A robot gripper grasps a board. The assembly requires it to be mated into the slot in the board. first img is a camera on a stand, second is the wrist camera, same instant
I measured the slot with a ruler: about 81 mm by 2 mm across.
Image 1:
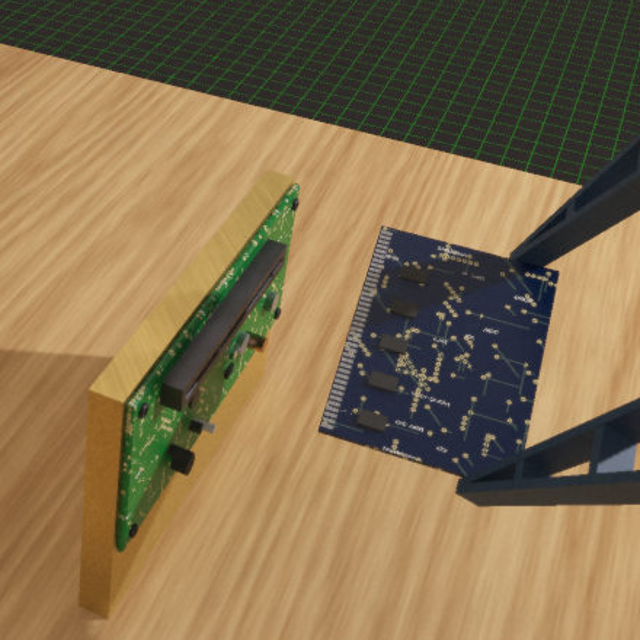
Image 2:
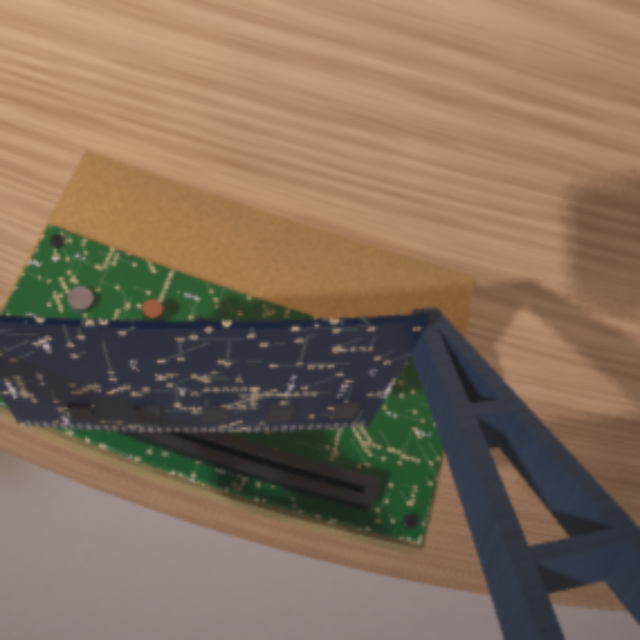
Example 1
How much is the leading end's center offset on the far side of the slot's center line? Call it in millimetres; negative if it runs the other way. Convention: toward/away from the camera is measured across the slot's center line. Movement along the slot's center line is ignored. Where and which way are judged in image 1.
4
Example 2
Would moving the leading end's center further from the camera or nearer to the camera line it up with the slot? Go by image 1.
nearer
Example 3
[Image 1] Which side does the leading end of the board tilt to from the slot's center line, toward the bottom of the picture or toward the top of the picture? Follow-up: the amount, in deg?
2.4° down
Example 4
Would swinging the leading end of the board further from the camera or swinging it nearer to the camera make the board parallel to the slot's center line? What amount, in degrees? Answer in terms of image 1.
6.6° further
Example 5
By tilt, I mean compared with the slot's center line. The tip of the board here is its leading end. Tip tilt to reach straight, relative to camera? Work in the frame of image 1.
6.6° away from the camera.
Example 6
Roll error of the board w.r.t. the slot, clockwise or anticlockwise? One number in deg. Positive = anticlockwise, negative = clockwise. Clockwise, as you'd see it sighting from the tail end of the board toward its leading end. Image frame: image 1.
18.5
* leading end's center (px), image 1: (351, 322)
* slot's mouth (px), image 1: (238, 322)
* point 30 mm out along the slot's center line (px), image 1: (328, 352)
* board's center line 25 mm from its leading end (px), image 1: (432, 345)
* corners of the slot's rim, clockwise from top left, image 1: (281, 259), (280, 263), (188, 395), (189, 390)
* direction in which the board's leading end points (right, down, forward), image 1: [-0.92, -0.27, 0.29]
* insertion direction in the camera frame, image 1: [-0.87, -0.29, 0.40]
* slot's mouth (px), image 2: (224, 448)
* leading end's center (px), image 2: (193, 429)
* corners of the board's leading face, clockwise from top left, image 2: (27, 419), (360, 420), (361, 426), (26, 426)
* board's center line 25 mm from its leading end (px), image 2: (193, 391)
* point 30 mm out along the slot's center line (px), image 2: (241, 421)
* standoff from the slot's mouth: 33 mm
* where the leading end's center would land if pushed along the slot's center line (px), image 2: (182, 457)
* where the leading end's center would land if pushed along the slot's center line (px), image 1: (251, 290)
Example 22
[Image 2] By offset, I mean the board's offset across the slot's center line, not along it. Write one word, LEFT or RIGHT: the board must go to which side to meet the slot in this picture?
RIGHT
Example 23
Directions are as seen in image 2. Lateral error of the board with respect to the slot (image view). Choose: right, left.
Left
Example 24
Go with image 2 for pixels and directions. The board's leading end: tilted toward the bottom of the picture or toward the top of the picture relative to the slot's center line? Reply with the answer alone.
down
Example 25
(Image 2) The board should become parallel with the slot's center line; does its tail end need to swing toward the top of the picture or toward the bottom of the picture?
down
